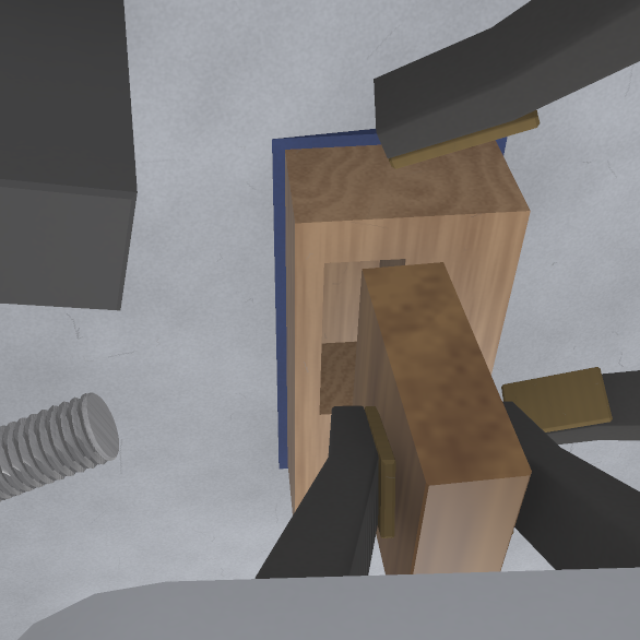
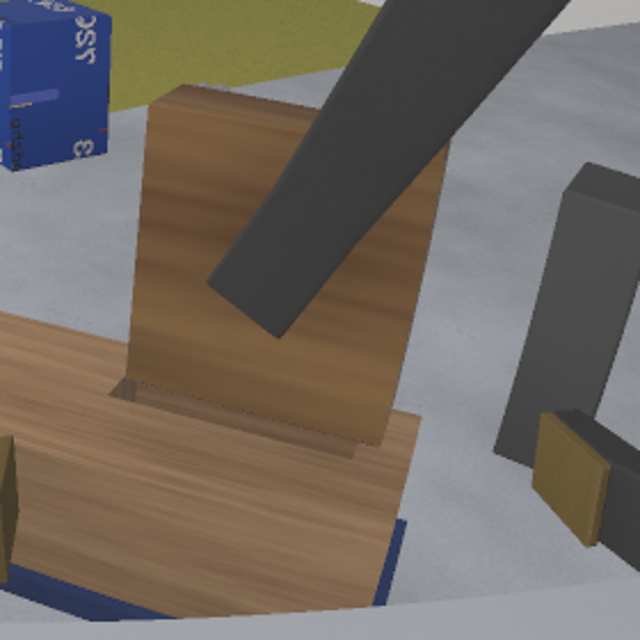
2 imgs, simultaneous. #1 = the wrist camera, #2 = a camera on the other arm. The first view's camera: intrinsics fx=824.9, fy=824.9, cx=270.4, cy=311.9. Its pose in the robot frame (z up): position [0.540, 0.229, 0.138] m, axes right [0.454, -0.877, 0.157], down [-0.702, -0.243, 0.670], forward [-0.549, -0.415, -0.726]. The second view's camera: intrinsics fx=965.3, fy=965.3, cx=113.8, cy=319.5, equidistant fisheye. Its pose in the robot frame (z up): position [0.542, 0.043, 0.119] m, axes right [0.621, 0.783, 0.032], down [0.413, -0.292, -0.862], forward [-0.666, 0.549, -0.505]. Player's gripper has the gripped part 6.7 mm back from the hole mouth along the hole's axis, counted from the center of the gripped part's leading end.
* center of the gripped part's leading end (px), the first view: (392, 350)
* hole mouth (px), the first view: (358, 343)
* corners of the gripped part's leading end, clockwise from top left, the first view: (361, 267), (442, 260), (418, 419), (350, 425)
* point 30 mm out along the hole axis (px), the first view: (383, 466)
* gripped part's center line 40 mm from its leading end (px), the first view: (449, 532)
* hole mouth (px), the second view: (239, 406)
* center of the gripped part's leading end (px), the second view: (261, 392)
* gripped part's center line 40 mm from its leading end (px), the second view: (298, 154)
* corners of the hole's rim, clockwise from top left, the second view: (139, 359), (367, 417), (351, 459), (107, 395)
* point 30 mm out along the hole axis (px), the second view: (262, 241)
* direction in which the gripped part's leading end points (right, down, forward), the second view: [-0.07, 0.88, 0.47]
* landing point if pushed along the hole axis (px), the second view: (256, 427)
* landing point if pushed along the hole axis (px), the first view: (387, 325)
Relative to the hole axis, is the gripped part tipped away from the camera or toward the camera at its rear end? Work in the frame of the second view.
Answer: toward
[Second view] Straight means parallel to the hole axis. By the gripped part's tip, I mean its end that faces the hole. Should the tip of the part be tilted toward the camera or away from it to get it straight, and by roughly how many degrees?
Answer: Toward the camera, 3°
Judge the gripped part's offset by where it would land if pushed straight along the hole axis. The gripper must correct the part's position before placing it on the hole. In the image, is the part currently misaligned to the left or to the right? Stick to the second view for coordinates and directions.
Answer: To the right
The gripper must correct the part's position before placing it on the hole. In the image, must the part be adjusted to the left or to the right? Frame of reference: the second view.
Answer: To the left
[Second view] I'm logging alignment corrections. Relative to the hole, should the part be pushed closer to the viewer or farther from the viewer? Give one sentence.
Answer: It should be pushed farther from the viewer.
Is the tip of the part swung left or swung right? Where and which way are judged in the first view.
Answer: It's swung left.
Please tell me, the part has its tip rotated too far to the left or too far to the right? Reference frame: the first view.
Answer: Too far to the left.
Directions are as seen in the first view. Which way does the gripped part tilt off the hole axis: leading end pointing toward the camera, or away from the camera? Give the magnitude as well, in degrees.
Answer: 0°
